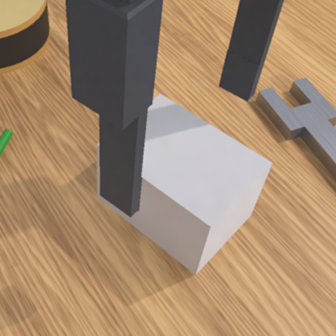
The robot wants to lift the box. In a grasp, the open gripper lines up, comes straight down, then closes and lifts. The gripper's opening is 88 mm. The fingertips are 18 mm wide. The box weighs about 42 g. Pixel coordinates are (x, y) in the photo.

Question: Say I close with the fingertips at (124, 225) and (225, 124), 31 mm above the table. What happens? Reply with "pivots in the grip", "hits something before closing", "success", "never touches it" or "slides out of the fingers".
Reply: success
